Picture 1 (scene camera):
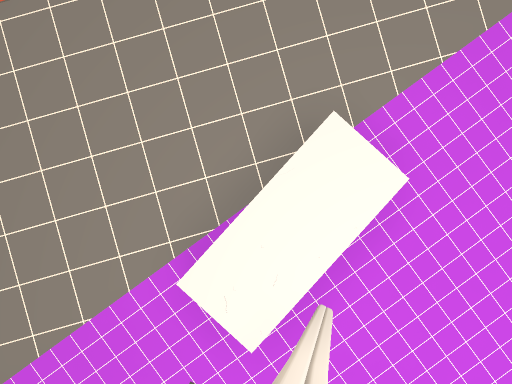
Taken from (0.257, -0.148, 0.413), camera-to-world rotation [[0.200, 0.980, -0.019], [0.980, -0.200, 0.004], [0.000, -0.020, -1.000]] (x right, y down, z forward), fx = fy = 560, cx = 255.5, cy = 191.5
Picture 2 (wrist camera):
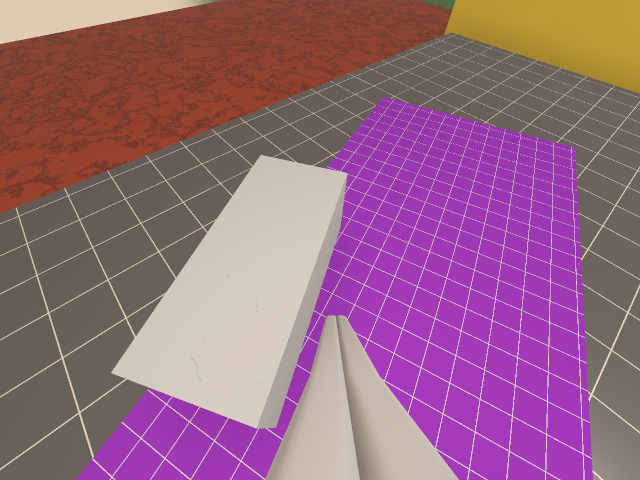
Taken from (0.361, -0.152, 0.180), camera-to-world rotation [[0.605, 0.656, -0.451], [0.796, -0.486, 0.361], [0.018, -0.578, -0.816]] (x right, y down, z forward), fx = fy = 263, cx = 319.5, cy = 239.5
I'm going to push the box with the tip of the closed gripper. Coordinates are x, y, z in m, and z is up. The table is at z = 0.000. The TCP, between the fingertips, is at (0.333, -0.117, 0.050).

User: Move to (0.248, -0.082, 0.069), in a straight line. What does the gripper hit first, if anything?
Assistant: The box

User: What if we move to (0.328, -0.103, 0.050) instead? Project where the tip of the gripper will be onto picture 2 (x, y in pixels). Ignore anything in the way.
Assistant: (350, 295)

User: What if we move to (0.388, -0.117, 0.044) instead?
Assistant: (417, 427)

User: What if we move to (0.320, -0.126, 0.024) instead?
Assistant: (307, 326)

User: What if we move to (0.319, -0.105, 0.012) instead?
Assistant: (333, 310)

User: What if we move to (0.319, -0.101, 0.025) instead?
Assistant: (339, 300)

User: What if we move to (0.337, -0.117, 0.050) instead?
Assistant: (341, 324)

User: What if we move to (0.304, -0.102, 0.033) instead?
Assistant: (324, 277)

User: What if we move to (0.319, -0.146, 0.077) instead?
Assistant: (261, 312)
